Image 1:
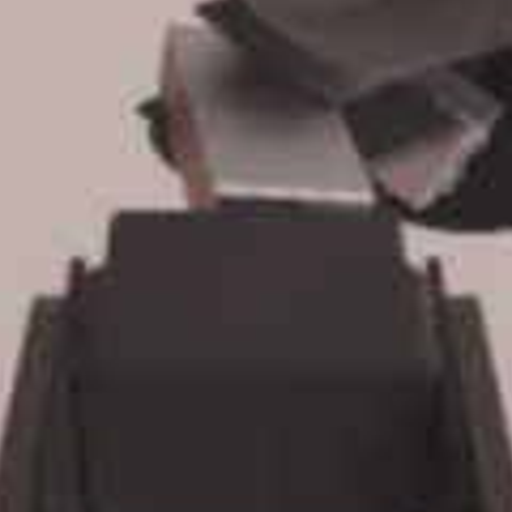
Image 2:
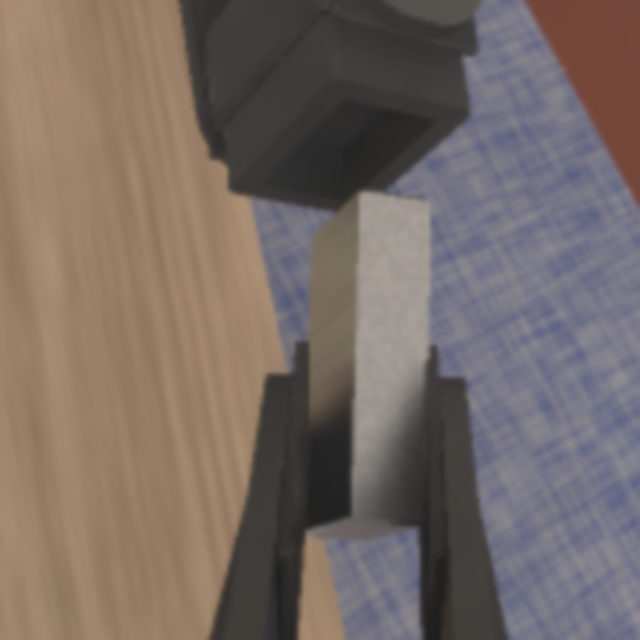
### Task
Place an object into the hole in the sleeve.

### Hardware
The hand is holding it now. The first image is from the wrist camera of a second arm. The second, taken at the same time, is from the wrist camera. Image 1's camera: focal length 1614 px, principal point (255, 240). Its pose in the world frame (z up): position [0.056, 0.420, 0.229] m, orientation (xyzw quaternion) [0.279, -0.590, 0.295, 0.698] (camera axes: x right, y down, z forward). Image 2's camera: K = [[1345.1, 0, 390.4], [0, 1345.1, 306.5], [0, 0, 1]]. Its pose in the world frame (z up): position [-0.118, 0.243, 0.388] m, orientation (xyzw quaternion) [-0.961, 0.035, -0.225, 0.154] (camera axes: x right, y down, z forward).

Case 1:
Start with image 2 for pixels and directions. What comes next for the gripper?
Swing the object's rear end 7 deg right and 7 deg closer to the camera, pivoting on its leading end. Turn it 11 deg clockwise, as seen from its rear end. Move the object 0.002 m left and 0.003 m farther from the camera. Then push it straight in.
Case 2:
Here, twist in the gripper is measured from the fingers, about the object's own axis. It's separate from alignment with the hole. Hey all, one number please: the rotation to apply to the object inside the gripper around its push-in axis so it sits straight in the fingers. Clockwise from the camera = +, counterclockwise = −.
-20°
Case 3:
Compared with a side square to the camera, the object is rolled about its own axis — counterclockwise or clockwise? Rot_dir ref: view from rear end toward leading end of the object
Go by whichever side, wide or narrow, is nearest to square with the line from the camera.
Clockwise
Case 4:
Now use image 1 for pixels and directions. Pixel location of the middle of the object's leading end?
(288, 226)
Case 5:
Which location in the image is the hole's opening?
(255, 288)
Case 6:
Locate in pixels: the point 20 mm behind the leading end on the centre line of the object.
(254, 127)
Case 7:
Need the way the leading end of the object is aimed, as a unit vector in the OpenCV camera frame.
[0.18, 0.57, -0.81]
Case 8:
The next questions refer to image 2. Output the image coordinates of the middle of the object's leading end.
(368, 215)
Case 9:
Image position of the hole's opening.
(346, 153)
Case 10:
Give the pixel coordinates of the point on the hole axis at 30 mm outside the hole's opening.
(371, 385)
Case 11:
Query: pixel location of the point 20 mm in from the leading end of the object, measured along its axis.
(364, 383)
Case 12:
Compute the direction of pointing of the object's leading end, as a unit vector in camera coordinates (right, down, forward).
[0.02, -0.96, 0.27]
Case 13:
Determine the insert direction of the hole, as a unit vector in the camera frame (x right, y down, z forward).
[-0.11, -0.91, 0.39]
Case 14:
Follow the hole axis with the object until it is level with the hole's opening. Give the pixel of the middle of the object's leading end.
(360, 140)
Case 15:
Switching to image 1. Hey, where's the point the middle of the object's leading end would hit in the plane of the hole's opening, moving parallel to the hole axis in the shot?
(289, 288)
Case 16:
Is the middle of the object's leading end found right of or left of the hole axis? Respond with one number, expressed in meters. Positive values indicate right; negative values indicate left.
+0.003
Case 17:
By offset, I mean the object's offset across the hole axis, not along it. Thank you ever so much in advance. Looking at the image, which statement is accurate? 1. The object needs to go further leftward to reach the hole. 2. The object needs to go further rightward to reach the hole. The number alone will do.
1
